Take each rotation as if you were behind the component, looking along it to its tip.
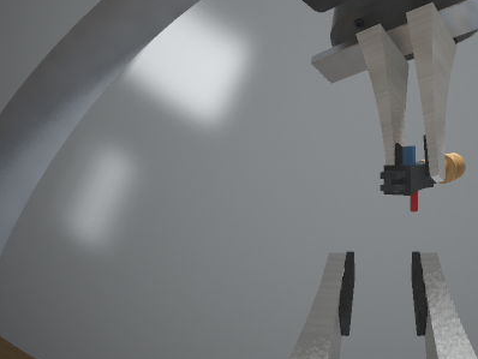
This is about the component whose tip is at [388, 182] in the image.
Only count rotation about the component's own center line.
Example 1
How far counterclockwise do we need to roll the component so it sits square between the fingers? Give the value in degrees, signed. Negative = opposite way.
-14
